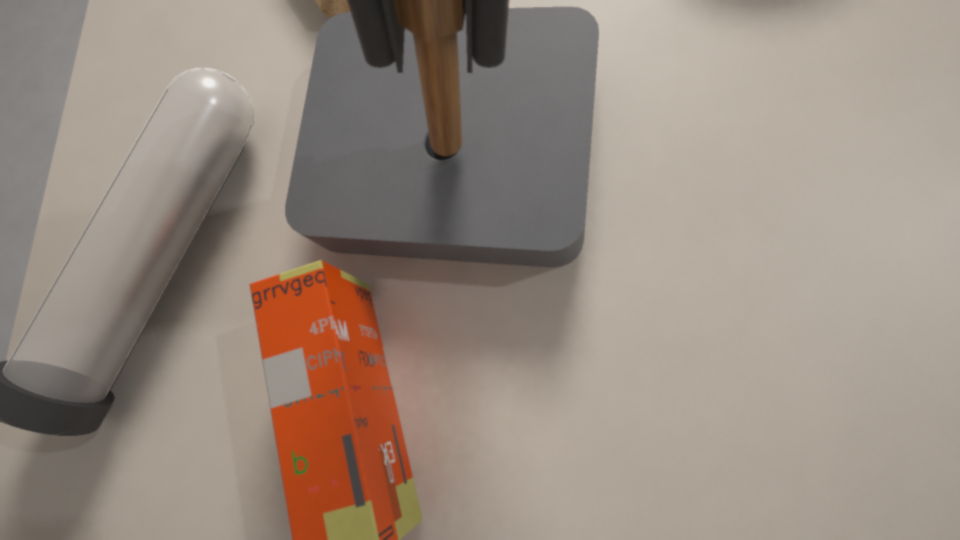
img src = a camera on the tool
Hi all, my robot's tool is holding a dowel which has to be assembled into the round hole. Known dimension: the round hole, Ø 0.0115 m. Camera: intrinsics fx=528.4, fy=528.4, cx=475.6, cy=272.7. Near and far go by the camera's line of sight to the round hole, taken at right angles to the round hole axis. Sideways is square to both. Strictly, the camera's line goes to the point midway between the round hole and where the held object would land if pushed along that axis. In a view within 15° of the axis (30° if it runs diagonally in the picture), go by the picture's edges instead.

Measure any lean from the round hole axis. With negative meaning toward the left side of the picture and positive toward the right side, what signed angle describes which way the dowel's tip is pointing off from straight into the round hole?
-10.8°
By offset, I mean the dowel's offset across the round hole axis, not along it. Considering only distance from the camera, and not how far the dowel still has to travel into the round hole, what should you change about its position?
Move it farther from the camera
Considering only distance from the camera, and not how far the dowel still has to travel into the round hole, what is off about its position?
It is too close to the camera
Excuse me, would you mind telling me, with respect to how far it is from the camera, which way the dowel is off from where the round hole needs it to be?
Too near the camera
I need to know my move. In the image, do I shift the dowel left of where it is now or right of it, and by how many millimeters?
Left of it, 1.1 mm
